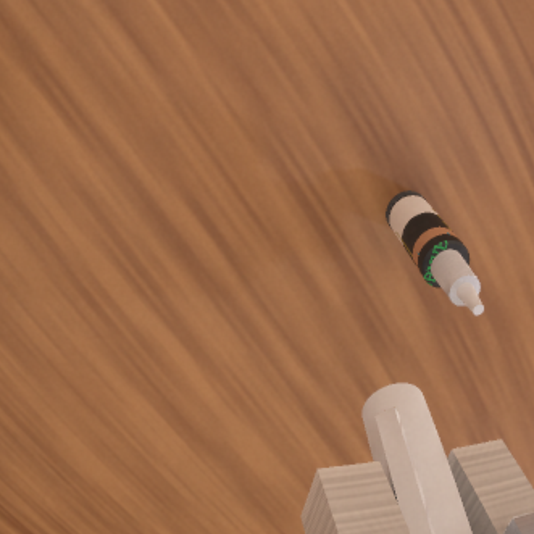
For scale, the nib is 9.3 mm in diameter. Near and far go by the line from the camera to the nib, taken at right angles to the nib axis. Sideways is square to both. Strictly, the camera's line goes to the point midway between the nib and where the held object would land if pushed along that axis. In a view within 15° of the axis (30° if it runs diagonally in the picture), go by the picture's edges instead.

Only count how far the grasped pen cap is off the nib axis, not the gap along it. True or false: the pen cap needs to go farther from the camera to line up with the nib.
False
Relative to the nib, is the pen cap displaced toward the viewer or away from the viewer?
Away from the viewer
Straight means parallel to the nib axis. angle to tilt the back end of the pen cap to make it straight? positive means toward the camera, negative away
+4°
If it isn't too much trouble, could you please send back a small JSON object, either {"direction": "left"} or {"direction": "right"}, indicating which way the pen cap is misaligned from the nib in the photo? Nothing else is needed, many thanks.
{"direction": "left"}
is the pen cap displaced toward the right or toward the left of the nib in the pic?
toward the left
